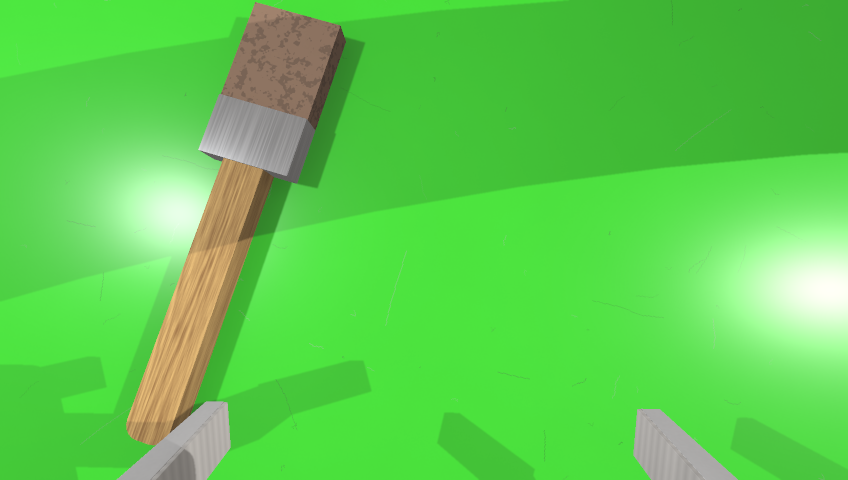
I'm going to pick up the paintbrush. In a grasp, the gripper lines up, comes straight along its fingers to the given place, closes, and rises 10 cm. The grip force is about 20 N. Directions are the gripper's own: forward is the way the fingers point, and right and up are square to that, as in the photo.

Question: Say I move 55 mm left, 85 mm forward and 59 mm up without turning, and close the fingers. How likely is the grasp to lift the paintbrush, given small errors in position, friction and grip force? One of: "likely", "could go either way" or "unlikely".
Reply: likely
